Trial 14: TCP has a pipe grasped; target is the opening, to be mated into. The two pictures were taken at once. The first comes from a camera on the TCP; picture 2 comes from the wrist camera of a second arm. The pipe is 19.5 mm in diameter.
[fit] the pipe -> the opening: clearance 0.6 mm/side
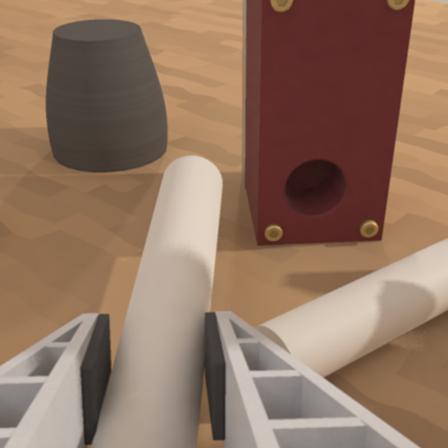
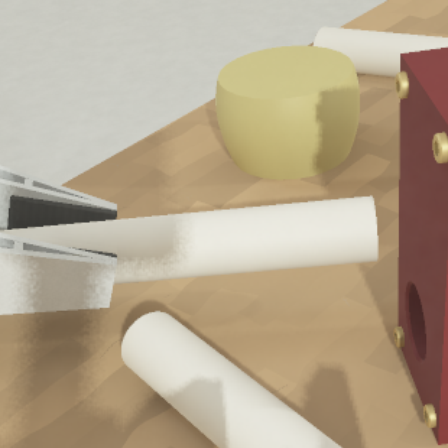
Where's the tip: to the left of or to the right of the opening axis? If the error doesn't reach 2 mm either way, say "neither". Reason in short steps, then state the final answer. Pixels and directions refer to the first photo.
Tip at x=192, y=183, opening at x=315, y=189
Gap along the axis ≈ 2.1 mm
Pushed straight in, it lands at x=192, y=180
Its miss has a component of 118.3 px to the left
Scale that way ≈ 3.01 px/mm
Offset = 118.3 / 3.01 = 39.3 mm
Final answer: Left

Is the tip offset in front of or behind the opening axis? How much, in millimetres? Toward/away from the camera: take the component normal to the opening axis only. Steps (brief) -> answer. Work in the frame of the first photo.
The first photo: tip at x=192, y=183, opening at x=315, y=189
The second photo: tip at x=374, y=228, opening at x=415, y=322
Let g be the gap along the axis, d the offset away from the first photo's camera, and s the offset to the right in the first photo
s ≈ -39.3 mm
In the first photo it looks -17.0 mm out along the axis: 0.48 g + 0.87 d + 0.16 s = -17.0
In the second photo it looks 8.1 mm out along the axis: 0.98 g + 0.09 d - 0.19 s = 8.1
Solving: g = 1.9 mm, d = -13.3 mm
Final answer: 13.3 mm in front

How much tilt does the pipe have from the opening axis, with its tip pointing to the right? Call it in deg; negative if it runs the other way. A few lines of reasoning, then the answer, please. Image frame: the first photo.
Tip at x=192, y=183
50 mm back along its center line: x=177, y=266
If it were straight, that would be at x=197, y=265
The difference has a component of 19.6 px to the left
At about 3.74 px/mm, that's 19.6 / 3.74 = 5.2 mm
Its tail end leans asin(5.2 / 50) = 6° that way, so its tip points to the right
Final answer: 6
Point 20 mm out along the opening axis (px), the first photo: x=327, y=217
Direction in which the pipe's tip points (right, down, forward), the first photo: [0.03, -0.57, 0.82]
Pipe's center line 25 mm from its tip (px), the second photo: x=291, y=236
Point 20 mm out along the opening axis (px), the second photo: x=341, y=332
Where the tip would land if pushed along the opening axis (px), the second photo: x=381, y=227

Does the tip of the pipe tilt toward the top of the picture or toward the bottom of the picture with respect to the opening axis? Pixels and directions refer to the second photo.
Down

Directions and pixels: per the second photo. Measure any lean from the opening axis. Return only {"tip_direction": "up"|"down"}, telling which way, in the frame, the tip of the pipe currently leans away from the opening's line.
{"tip_direction": "down"}

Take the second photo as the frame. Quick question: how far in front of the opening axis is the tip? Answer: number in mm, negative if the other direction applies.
-31.0

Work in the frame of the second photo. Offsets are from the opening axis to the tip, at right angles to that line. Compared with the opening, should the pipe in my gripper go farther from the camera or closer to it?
It should go closer to the camera.
